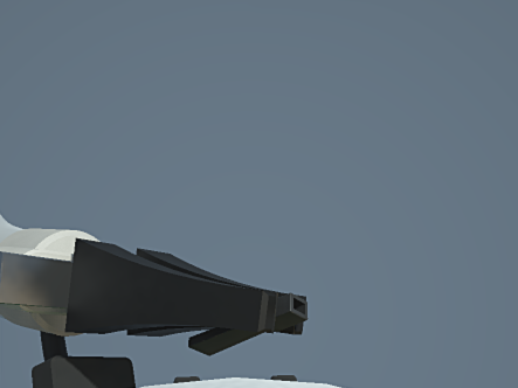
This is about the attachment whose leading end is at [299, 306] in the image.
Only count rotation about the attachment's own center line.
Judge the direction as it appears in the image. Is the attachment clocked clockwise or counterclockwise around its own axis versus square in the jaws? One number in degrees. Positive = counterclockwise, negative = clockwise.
-18
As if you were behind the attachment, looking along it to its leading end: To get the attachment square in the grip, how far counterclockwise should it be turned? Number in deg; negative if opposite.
-18
